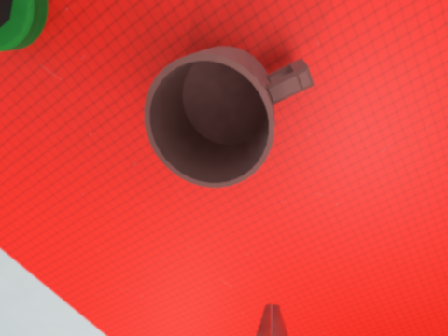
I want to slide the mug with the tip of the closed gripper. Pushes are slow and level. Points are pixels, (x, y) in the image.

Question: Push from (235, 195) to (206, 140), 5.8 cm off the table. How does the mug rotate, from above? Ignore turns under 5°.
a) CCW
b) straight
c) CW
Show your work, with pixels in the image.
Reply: In the image, it goes mostly up.
The center of mass is at (227, 106). Projected to the push's height, it's at (224, 112).
The push's line passes left of the center of mass.
Pushing up, left of the center of mass, turns it clockwise.
Answer: c
